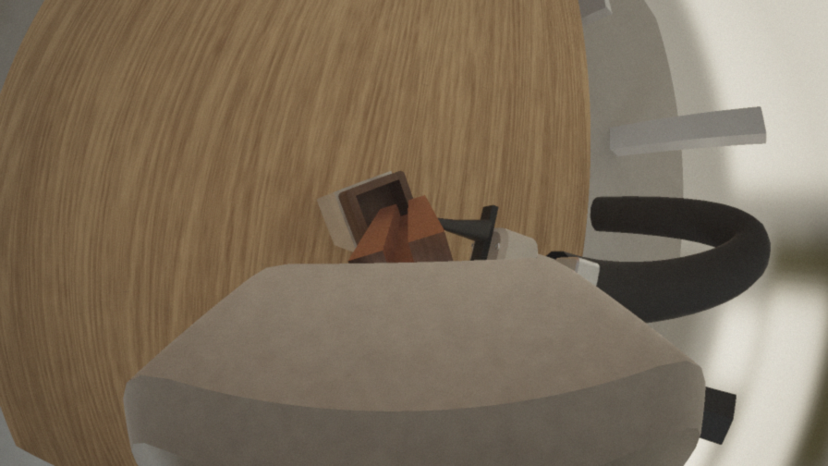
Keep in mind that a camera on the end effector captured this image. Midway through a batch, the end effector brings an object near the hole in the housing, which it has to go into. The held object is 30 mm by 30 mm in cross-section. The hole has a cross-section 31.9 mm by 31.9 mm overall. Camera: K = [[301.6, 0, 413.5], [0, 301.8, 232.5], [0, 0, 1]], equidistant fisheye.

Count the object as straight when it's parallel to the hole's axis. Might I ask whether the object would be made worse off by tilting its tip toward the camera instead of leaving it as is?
No
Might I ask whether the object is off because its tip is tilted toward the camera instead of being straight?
No
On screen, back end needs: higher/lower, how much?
Higher, 9.9°
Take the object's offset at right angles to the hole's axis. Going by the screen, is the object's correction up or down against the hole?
The correction is up on the screen.
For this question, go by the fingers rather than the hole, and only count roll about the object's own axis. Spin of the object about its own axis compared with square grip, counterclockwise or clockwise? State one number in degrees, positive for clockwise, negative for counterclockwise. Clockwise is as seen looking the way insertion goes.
-16.2
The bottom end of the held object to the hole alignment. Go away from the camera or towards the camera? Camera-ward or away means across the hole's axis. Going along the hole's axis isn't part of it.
towards
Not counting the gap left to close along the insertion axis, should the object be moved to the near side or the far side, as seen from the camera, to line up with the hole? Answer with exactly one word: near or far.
near
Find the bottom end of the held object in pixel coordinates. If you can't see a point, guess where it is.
(409, 224)
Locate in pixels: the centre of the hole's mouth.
(386, 210)
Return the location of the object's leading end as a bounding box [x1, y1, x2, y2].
[380, 195, 438, 252]
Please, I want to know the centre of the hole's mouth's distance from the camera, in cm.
19.5 cm
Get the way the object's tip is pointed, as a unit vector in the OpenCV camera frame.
[-0.02, -0.22, 0.97]
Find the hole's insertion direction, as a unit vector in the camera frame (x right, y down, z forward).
[-0.46, -0.04, 0.89]
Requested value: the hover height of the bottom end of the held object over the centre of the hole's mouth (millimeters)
7.5 mm
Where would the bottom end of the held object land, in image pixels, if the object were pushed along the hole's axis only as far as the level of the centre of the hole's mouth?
(404, 224)
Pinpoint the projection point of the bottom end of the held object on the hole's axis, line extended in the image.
(390, 210)
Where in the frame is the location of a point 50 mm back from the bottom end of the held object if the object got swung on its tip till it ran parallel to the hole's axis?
(454, 226)
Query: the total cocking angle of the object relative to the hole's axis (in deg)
28.2 deg
